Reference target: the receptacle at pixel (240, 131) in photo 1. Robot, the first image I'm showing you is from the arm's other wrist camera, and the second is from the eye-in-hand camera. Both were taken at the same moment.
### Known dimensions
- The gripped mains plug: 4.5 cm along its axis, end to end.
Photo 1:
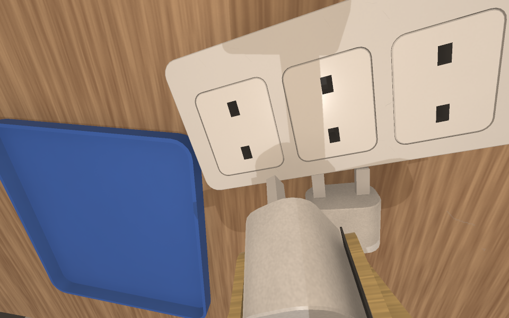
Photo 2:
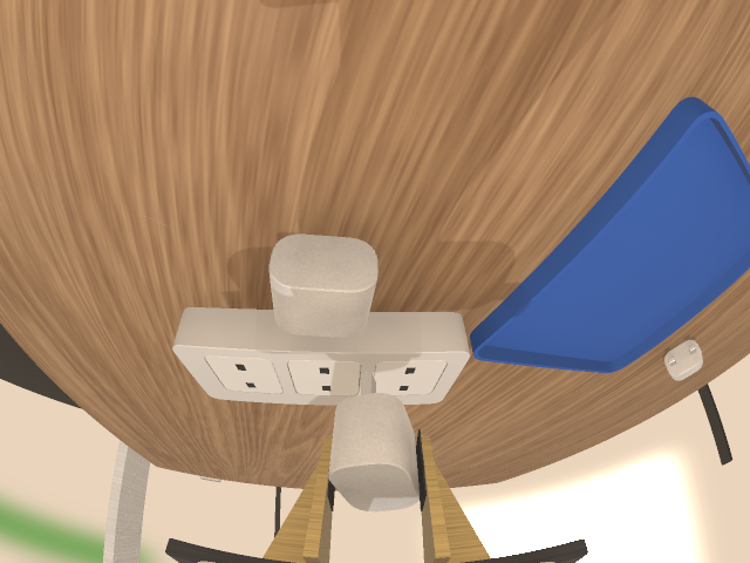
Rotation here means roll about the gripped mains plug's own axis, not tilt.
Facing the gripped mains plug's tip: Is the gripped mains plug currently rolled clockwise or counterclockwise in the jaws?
Clockwise
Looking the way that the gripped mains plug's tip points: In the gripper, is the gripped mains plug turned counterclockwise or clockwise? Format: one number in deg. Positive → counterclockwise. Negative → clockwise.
16
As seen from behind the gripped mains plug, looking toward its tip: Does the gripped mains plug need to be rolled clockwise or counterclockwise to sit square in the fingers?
Clockwise
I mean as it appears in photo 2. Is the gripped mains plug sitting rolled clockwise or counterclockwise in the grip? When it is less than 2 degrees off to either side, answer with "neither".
Counterclockwise
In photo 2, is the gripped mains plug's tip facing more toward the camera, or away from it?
Away
